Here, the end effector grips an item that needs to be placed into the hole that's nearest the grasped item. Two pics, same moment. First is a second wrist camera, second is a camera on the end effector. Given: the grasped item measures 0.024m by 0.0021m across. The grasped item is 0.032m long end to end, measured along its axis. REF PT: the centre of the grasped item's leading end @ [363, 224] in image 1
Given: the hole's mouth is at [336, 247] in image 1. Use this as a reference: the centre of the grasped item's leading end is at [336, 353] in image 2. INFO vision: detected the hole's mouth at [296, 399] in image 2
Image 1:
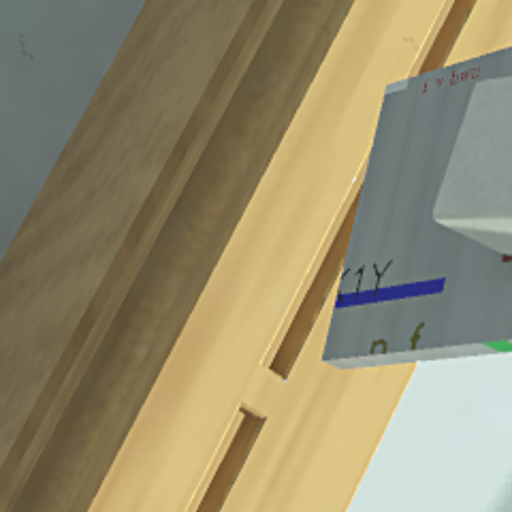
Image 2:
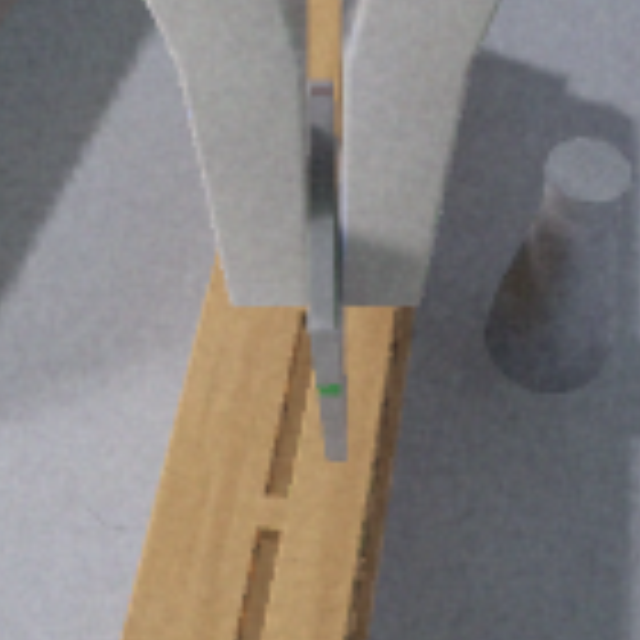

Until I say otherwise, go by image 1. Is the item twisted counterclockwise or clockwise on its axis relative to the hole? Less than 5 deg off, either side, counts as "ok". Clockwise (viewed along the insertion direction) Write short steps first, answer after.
Across its leading end, its midline runs from [329, 365] to [394, 90]
Matched to the hole, that would run from [312, 356] to [410, 101]
So it's rolled about 9° counterclockwise
=> counterclockwise
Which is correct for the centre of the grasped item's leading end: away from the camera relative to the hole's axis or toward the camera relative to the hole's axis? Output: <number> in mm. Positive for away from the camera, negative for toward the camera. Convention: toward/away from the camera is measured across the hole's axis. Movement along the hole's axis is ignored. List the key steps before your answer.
Image 1: leading end at [363, 224], hole at [336, 247]
Image 2: leading end at [336, 353], hole at [296, 399]
Let g be the gap along the axis, d the offset away from image 1's camera, and s the offset downward in image 1
s ≈ -2.0 mm
In image 1 it looks 2.1 mm out along the axis: 0.53 g + 0.85 d + 0.01 s = 2.1
In image 2 it looks 4.7 mm out along the axis: 0.52 g - 0.25 d + 0.82 s = 4.7
Solving: g = 10.3 mm, d = -3.9 mm
=> -3.9
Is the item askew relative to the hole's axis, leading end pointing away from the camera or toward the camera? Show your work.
Leading end at [363, 224]
10 mm back along its center line: [445, 206]
If it were straight, that would be at [435, 226]
The difference has a component of 10.8 px away from the camera
At about 10.85 px/mm, that's 10.8 / 10.85 = 1.0 mm
Its rear end leans asin(1.0 / 10) = 6° that way, so its leading end points toward the camera
=> toward
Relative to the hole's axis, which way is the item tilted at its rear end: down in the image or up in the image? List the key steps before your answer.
Leading end at [363, 224]
10 mm back along its center line: [445, 206]
If it were straight, that would be at [435, 226]
The difference has a component of 19.8 px up in the image
At about 13.26 px/mm, that's 19.8 / 13.26 = 1.5 mm
Its rear end leans asin(1.5 / 10) = 9° that way, so its leading end points down in the image
=> up
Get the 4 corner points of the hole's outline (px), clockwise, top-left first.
[386, 120], [406, 135], [284, 377], [262, 364]
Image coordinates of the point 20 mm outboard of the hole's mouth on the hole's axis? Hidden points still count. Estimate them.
[475, 253]
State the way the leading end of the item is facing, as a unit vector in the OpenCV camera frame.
[-0.58, 0.13, 0.80]
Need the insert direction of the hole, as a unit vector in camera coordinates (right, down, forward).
[-0.50, -0.01, 0.87]
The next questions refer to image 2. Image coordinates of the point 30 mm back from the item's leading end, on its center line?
[323, 209]
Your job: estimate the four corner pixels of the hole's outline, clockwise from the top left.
[303, 310], [323, 313], [288, 497], [266, 493]
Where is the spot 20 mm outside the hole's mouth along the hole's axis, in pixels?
[292, 293]
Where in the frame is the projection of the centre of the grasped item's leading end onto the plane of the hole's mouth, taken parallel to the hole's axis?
[335, 403]
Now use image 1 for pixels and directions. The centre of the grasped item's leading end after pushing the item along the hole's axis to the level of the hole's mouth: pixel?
[297, 222]
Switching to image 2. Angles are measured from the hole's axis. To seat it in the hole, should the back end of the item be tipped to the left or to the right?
right
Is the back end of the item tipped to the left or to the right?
left
